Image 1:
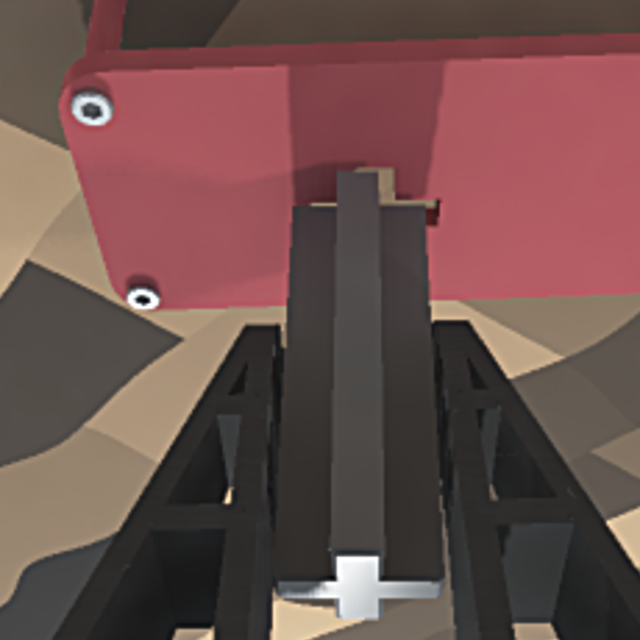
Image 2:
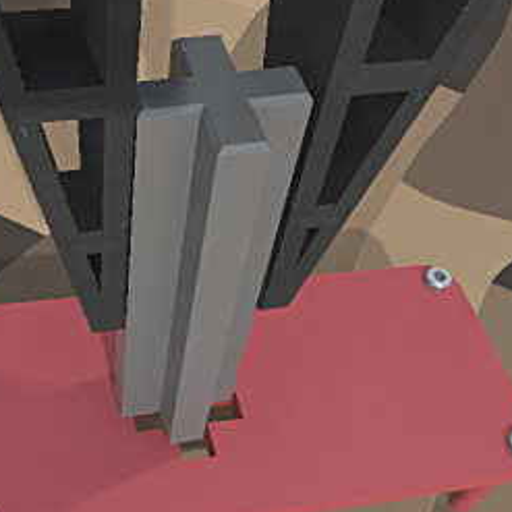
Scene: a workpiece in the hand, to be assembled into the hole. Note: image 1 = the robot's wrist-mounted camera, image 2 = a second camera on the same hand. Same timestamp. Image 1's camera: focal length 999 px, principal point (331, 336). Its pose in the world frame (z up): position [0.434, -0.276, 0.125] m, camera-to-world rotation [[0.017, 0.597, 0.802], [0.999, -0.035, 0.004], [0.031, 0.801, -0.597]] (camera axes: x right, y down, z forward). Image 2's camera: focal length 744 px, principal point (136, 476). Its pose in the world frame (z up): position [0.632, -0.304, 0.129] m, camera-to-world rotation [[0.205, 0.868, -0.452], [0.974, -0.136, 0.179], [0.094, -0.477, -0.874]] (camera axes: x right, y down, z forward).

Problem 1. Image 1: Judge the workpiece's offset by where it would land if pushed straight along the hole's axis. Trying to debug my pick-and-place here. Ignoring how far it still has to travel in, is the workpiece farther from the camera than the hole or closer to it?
Closer
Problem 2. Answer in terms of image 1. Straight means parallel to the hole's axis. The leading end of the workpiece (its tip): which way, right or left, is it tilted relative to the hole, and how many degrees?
Right, 3°
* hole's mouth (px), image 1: (374, 215)
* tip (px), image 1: (358, 215)
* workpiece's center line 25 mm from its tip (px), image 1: (358, 337)
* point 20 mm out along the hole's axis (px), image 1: (382, 308)
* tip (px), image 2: (171, 396)
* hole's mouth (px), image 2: (186, 411)
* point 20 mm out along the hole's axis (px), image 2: (204, 346)
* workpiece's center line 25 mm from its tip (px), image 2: (185, 311)
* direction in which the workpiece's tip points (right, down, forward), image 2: [-0.05, 0.47, 0.88]
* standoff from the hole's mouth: 2.1 mm
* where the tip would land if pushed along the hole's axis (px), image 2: (170, 402)
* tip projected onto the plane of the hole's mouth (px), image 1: (358, 206)
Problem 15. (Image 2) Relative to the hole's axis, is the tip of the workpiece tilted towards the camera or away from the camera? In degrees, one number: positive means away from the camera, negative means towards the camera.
1
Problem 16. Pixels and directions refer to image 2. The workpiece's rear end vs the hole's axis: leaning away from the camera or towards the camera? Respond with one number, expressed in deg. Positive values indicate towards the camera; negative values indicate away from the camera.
1
